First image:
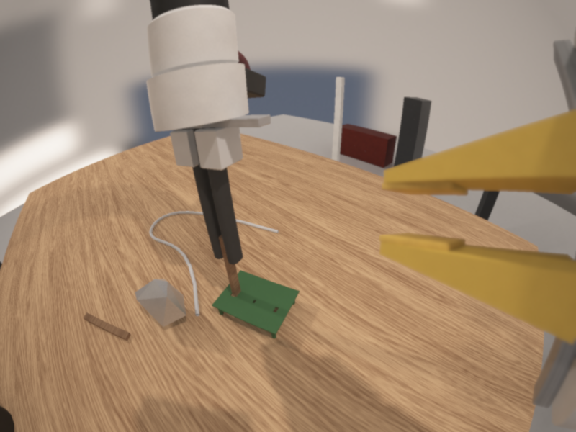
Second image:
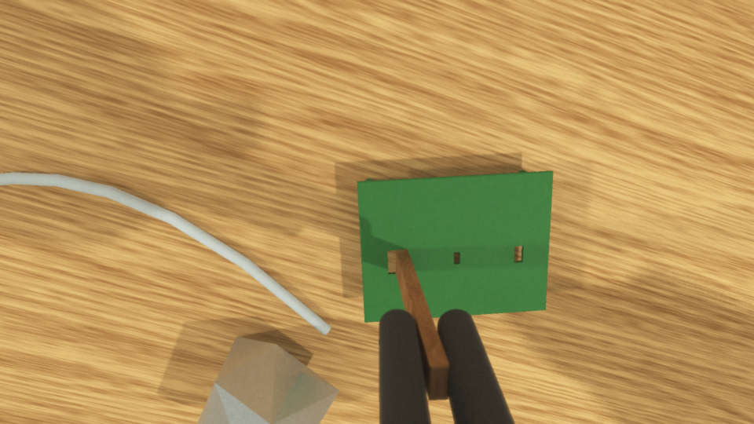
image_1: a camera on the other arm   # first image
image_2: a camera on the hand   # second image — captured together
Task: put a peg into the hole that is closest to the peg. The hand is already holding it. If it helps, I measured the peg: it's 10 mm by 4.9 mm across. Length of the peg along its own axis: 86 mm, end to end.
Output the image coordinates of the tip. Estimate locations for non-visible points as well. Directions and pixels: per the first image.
(236, 293)
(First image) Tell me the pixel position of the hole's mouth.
(234, 292)
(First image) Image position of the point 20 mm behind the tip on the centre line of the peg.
(234, 282)
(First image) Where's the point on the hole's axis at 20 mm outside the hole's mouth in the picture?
(231, 281)
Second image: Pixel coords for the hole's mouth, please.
(394, 262)
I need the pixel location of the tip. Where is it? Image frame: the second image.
(401, 260)
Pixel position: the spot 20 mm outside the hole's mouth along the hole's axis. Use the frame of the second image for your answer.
(399, 281)
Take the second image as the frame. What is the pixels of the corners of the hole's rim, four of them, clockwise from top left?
(387, 250), (400, 250), (401, 273), (388, 274)
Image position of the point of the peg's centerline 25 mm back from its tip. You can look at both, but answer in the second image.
(409, 285)
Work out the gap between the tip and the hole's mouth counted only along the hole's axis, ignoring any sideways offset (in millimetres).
0
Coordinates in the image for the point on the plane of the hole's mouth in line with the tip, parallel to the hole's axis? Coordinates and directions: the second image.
(401, 260)
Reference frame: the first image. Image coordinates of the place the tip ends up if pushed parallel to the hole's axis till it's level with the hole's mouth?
(236, 293)
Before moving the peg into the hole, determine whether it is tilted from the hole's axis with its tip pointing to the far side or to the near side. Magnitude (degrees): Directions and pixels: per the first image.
0°
